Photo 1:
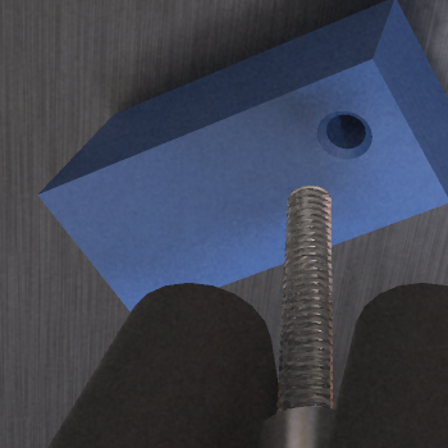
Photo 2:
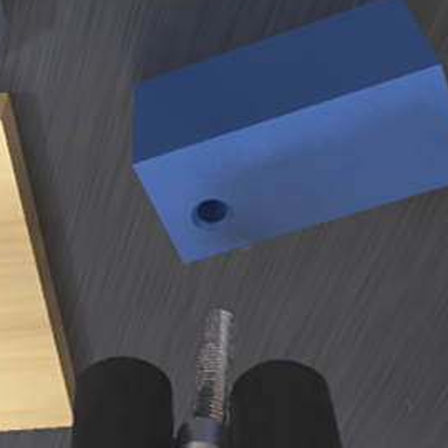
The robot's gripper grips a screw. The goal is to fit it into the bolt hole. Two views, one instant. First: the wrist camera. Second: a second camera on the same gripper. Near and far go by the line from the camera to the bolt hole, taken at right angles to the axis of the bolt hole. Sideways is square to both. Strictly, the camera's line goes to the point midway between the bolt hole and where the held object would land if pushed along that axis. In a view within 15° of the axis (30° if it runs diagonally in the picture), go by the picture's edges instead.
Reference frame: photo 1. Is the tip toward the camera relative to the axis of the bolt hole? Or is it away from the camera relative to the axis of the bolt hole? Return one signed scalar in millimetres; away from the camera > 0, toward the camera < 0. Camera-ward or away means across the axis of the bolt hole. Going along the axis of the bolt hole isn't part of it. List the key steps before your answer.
Photo 1: tip at [309, 198], bolt hole at [344, 135]
Photo 2: tip at [221, 322], bolt hole at [212, 215]
Let g be the gap along the axis, d the offset away from photo 1's camera, and s the offset to the right in photo 1
s ≈ -1.3 mm
In photo 1 it looks 8.0 mm out along the axis: 0.52 g + 0.86 d + 0.01 s = 8.0
In photo 2 it looks 16.2 mm out along the axis: 0.67 g - 0.64 d - 0.37 s = 16.2
Solving: g = 20.5 mm, d = -3.1 mm
Answer: -3.1
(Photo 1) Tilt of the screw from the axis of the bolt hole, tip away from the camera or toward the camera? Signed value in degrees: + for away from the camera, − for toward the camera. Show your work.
If it were straight, the screw would be seen about 36° from end-on
It's seen about 48° from end-on
Its tail end leans 48 - 36 = 12° away from the camera, so its tip points toward the camera
Answer: -12
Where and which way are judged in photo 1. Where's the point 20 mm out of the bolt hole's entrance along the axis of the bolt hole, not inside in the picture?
[313, 220]
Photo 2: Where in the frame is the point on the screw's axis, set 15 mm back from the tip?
[213, 384]
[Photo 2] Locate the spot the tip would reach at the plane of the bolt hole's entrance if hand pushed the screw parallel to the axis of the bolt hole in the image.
[211, 229]
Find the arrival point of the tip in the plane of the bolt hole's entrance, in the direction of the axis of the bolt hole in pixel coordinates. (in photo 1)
[342, 114]
